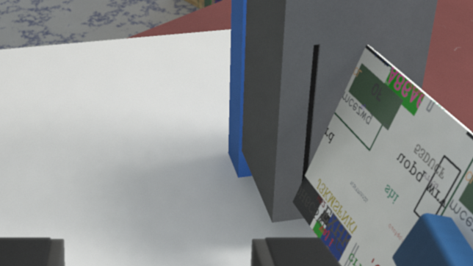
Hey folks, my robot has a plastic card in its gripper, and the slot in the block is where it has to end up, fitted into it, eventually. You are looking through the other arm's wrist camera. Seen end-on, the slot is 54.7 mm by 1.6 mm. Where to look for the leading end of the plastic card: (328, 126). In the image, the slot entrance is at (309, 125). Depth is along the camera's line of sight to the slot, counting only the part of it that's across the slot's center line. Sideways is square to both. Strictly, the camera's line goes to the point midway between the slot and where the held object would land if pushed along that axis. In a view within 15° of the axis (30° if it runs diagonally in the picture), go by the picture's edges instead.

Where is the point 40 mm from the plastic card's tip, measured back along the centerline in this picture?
(399, 205)

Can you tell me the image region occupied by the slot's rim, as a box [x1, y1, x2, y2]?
[300, 47, 319, 194]

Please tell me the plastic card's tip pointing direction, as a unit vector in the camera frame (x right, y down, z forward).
[-0.24, -0.48, 0.84]

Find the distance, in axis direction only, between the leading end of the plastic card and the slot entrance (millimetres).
2.8 mm

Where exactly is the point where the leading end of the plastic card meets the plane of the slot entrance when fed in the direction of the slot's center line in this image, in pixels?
(325, 121)

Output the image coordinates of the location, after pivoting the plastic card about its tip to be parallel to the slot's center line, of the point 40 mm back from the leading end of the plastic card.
(382, 216)

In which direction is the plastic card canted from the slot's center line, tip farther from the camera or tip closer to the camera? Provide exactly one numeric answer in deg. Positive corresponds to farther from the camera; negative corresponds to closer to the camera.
0

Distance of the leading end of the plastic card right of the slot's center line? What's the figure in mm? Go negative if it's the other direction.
+4.6

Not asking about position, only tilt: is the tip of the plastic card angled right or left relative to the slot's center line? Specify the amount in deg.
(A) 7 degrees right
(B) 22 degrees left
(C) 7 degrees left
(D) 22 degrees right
C

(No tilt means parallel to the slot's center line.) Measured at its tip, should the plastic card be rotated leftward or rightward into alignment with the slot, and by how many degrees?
Rightward, 7°

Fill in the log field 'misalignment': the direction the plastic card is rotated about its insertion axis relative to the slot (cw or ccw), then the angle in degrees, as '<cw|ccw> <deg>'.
cw 22

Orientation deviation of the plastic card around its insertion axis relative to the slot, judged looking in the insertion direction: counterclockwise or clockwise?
clockwise
